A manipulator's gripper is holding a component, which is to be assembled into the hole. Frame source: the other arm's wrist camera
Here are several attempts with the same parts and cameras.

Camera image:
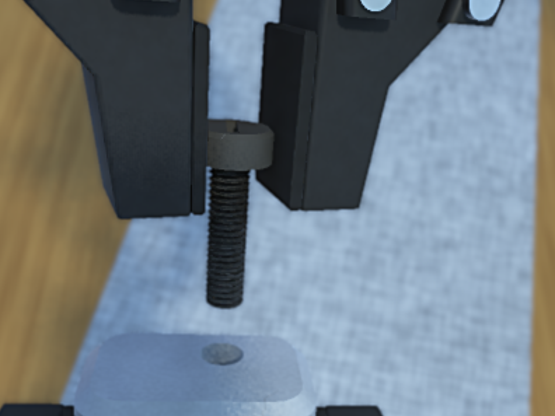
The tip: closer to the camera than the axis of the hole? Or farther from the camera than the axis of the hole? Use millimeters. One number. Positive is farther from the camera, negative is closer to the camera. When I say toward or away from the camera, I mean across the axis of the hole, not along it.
0.0

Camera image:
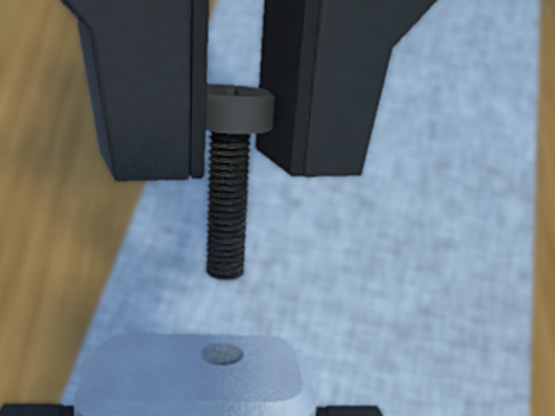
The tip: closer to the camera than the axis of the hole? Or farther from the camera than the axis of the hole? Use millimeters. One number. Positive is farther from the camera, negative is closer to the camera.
+0.2

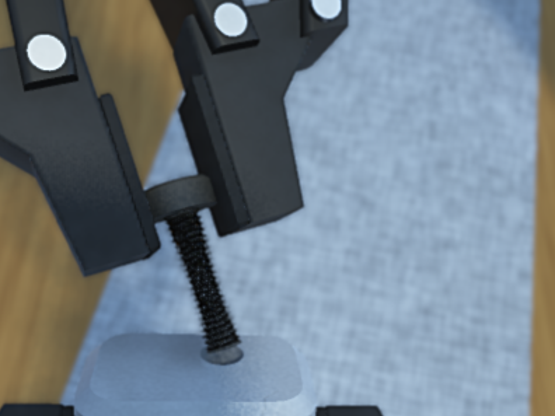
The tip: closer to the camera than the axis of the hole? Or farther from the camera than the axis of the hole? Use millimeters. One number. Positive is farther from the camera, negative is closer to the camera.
-1.3
